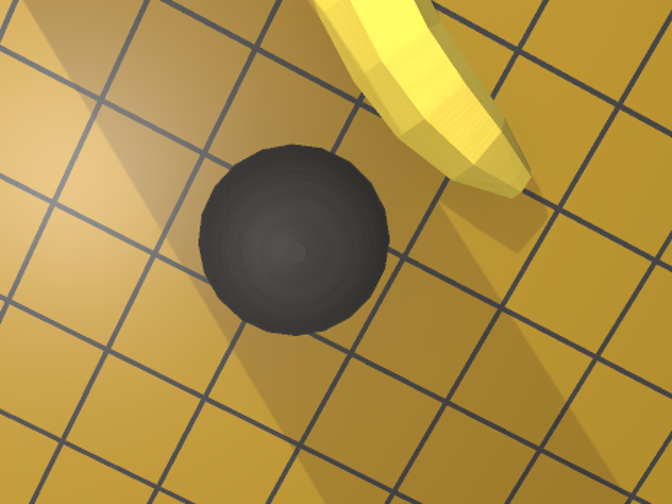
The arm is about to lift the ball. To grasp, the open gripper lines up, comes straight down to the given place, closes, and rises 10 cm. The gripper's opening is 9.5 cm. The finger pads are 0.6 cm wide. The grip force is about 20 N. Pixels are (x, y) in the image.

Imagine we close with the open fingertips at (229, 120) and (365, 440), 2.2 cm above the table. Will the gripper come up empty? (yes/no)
no
